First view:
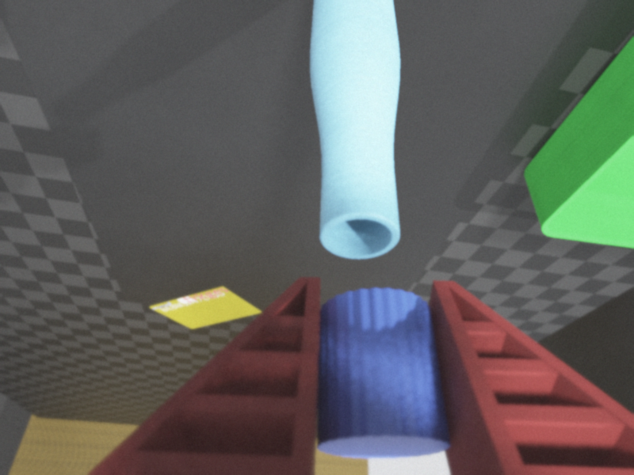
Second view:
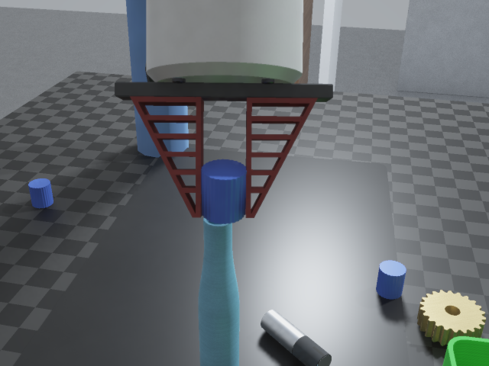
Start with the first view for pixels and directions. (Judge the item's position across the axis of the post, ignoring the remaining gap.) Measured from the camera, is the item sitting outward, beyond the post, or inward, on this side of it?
Outward
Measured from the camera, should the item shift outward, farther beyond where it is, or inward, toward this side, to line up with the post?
Inward
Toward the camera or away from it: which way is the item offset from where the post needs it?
Away
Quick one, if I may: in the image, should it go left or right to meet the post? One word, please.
left
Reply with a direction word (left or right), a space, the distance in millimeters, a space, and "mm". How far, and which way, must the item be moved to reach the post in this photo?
left 1.8 mm
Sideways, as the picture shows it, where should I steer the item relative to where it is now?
Further left
